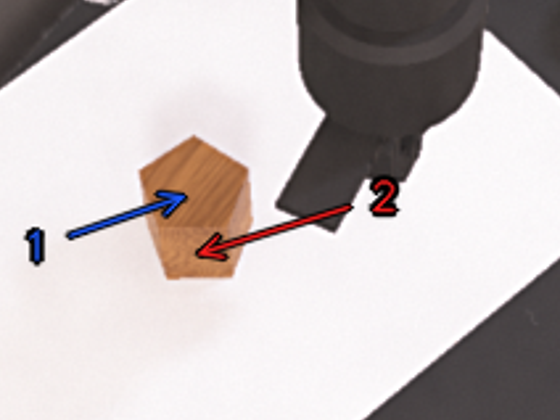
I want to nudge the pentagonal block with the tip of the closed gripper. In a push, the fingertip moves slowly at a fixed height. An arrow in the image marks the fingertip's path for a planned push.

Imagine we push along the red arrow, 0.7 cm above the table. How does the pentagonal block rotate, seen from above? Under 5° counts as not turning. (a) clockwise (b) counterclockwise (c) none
a
